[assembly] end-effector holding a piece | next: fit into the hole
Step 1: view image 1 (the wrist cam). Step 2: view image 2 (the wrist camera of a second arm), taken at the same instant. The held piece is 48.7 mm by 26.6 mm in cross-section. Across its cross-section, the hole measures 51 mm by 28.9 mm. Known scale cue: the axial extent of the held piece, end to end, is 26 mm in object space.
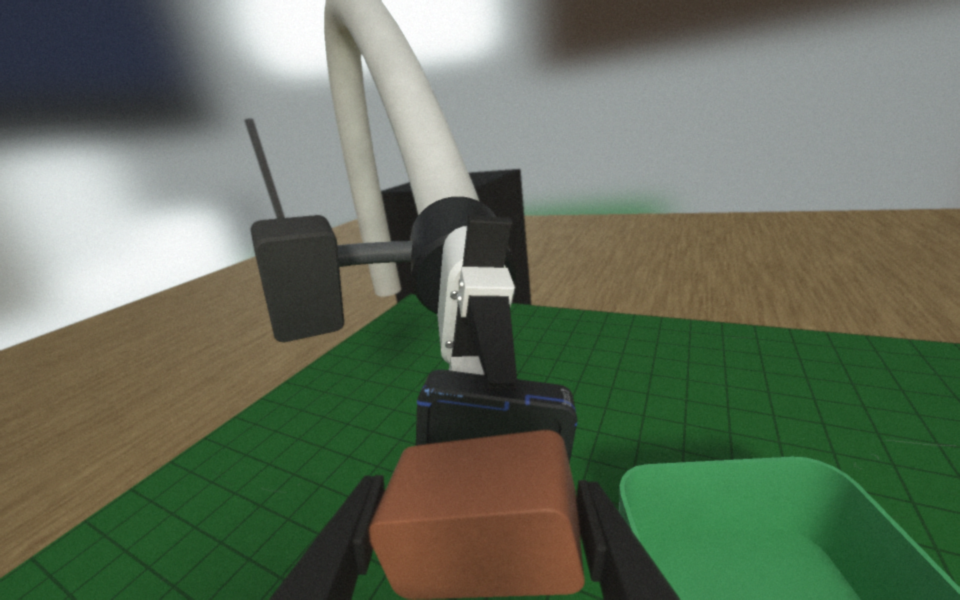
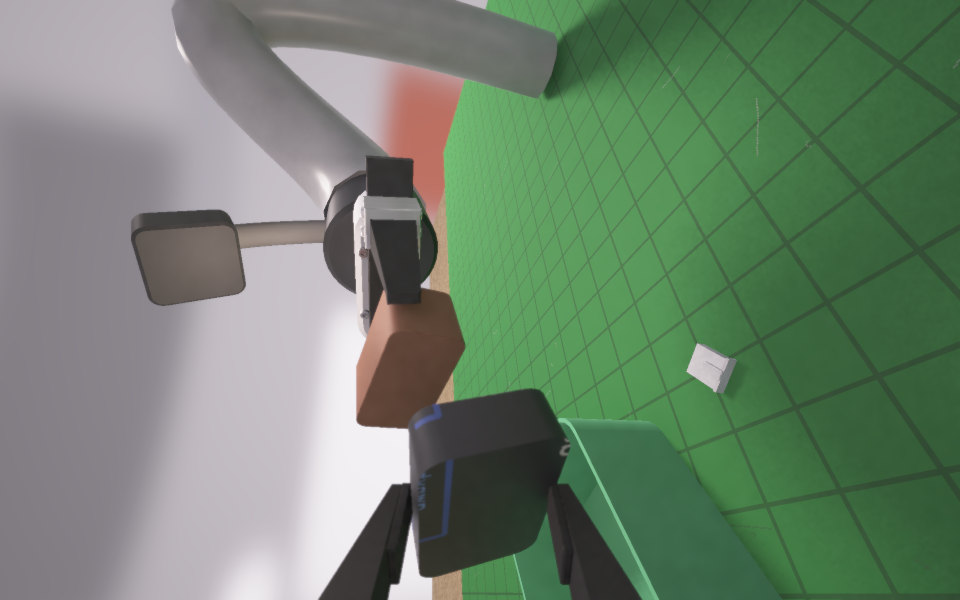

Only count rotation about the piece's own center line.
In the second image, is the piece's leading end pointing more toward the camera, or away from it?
Toward

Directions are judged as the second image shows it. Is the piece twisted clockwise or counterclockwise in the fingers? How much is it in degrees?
Clockwise, 16 degrees

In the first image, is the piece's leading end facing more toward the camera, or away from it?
Away
